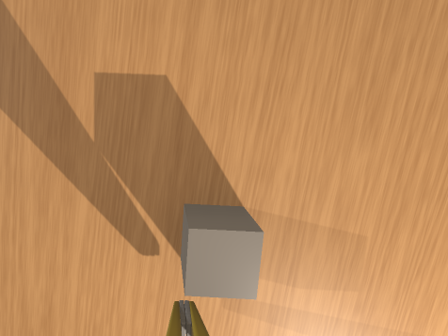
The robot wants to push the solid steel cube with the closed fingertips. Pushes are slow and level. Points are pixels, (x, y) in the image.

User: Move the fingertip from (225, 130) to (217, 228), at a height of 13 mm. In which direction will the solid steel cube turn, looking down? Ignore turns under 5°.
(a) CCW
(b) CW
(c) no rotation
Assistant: c
